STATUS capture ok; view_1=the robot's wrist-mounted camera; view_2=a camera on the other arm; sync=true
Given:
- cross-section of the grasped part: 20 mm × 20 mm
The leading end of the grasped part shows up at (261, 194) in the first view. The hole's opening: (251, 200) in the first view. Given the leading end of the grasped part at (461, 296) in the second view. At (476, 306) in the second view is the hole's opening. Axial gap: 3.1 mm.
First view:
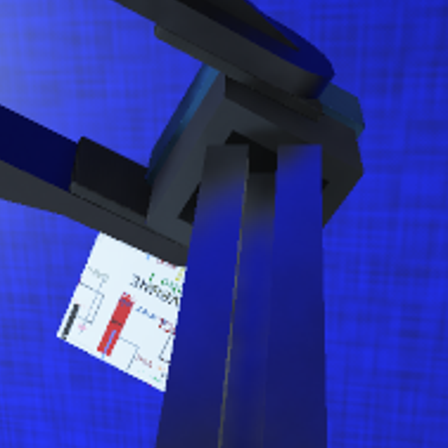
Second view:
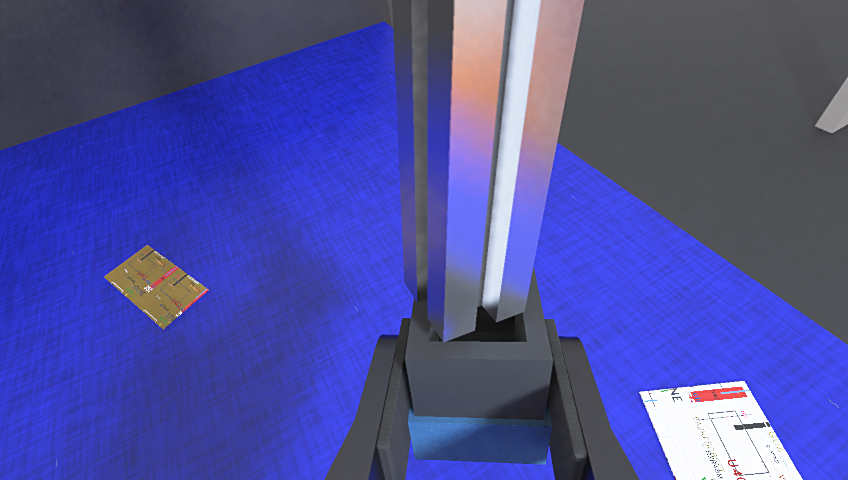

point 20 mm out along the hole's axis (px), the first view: (251, 250)
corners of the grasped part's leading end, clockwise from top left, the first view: (206, 144), (320, 145), (313, 241), (206, 239)
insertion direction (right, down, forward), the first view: [0.14, -0.57, 0.81]
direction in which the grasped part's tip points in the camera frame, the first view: [0.18, -0.62, 0.76]
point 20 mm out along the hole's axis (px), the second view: (475, 235)
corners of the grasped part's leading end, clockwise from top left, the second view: (404, 282), (476, 259), (524, 311), (443, 342)
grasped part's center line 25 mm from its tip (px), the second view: (468, 201)
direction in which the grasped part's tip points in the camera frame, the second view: [0.00, 0.81, 0.58]
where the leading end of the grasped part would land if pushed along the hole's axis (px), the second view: (462, 306)
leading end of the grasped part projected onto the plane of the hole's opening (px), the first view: (261, 187)

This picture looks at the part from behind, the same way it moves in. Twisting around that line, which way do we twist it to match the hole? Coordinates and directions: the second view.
Clockwise.

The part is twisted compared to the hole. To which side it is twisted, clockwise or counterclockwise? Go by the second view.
Counterclockwise

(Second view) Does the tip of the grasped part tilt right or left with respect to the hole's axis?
left

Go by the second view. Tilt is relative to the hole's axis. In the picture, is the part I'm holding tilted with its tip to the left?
Yes

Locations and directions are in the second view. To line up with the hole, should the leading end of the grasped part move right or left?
right

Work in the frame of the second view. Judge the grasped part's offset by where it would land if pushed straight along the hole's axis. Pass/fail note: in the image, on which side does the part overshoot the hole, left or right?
Left

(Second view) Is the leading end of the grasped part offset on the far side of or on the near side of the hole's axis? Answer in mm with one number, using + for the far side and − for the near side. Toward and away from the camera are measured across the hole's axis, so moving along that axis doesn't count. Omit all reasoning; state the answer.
0.2

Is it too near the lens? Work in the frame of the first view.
Yes

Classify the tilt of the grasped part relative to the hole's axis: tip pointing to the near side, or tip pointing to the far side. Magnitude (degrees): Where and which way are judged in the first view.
near side, 4°

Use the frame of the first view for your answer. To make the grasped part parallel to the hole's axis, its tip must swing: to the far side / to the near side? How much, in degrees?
far side, 4°
